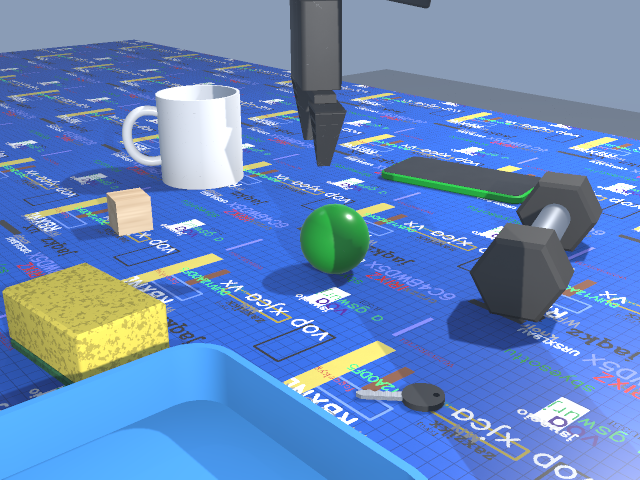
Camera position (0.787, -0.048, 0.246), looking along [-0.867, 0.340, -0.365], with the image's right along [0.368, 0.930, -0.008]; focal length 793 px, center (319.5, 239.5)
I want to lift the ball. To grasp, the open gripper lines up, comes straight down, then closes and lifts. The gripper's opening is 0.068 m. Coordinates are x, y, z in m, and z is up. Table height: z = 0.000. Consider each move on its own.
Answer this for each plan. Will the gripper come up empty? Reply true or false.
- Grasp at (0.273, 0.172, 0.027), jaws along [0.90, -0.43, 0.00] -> false
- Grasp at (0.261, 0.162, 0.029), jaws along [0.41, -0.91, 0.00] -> false
